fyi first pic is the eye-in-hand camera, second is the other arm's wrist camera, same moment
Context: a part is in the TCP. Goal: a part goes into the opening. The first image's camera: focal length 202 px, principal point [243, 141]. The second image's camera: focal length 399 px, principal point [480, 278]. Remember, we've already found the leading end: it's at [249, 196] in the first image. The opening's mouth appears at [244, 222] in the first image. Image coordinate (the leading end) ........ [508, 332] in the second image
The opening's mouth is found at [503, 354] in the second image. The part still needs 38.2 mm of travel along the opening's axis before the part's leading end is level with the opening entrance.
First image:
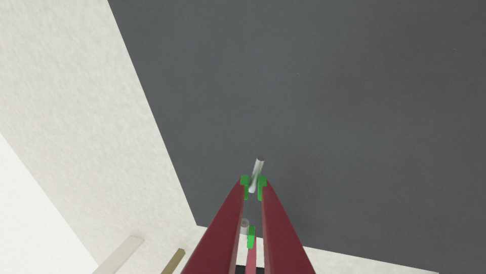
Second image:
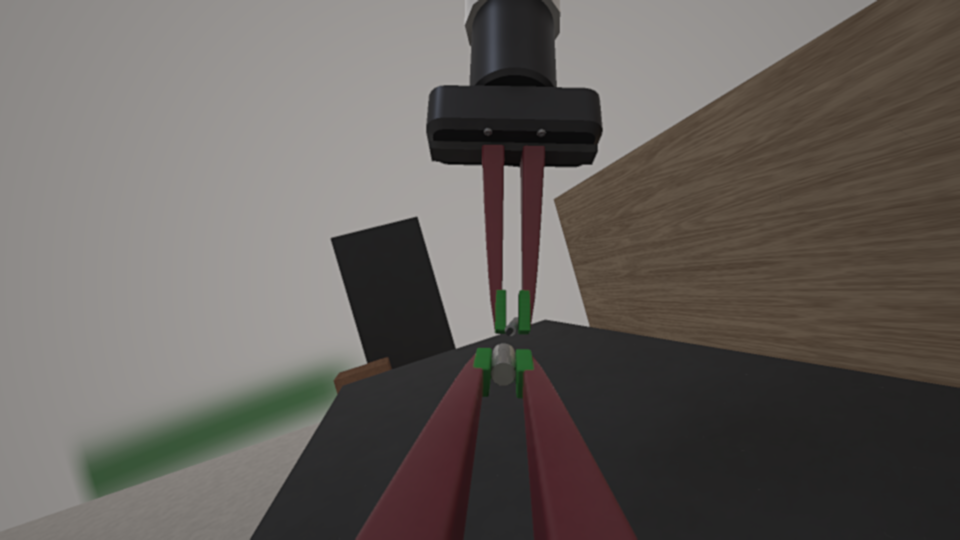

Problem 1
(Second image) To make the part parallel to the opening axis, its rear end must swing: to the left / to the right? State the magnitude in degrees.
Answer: Left, 8.1°
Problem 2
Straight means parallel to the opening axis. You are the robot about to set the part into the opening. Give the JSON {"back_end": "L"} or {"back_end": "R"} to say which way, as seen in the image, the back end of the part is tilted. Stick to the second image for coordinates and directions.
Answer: {"back_end": "R"}
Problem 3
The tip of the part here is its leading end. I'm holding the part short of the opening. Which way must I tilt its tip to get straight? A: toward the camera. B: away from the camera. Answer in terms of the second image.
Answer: B
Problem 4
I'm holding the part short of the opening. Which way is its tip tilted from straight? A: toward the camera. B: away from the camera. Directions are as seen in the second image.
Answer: A
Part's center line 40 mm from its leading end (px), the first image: [260, 158]
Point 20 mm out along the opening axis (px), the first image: [245, 209]
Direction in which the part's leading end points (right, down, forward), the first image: [-0.20, 0.84, 0.50]
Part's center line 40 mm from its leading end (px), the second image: [517, 321]
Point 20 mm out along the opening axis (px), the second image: [504, 341]
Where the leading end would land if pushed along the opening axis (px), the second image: [508, 355]
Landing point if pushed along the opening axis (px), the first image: [246, 222]
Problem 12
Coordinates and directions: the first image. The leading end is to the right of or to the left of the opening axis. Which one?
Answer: Right
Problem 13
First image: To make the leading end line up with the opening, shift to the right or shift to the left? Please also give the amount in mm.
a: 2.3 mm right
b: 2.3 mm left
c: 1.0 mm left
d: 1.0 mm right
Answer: b
